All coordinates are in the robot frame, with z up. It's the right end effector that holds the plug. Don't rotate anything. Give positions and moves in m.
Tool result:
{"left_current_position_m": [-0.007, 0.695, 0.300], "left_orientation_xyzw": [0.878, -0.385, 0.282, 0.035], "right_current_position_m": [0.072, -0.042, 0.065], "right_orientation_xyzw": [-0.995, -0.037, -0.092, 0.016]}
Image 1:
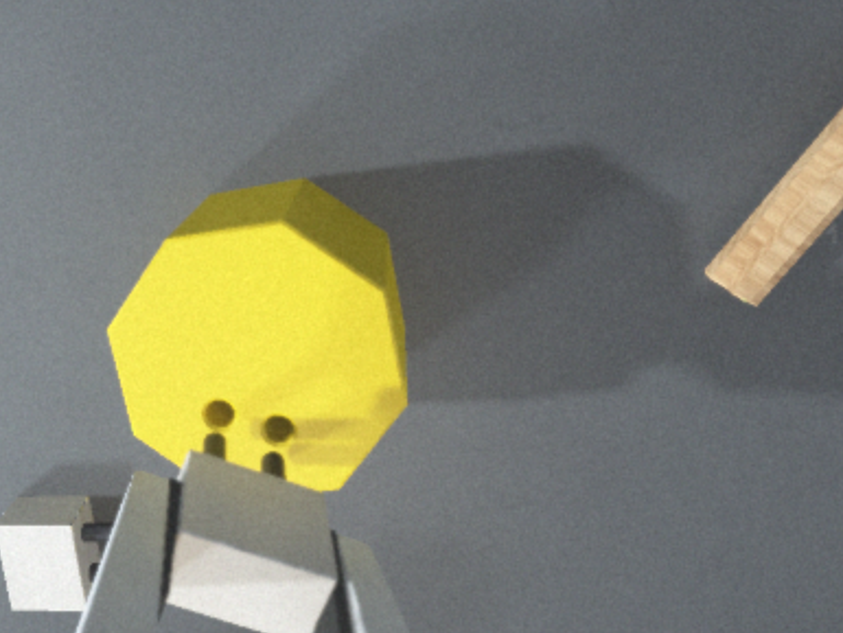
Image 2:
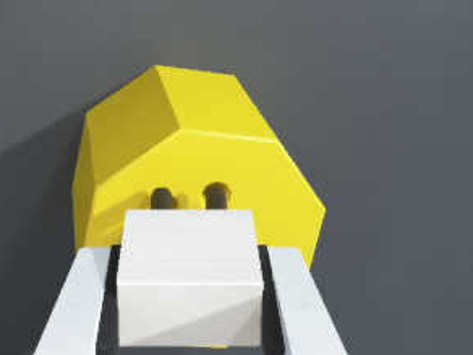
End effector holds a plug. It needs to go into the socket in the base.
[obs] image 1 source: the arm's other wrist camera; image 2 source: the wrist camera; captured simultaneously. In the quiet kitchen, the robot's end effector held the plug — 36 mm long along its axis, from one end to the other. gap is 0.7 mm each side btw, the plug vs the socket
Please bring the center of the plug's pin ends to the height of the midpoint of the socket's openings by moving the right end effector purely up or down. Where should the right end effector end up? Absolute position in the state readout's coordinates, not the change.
[0.072, -0.042, 0.061]

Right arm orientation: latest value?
[-0.995, -0.037, -0.092, 0.016]
